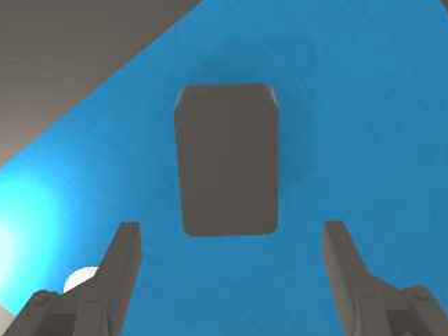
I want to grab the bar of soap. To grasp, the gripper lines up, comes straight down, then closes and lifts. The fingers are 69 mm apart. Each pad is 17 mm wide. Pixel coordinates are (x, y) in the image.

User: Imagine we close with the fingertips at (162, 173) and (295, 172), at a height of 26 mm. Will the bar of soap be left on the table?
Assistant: Yes.
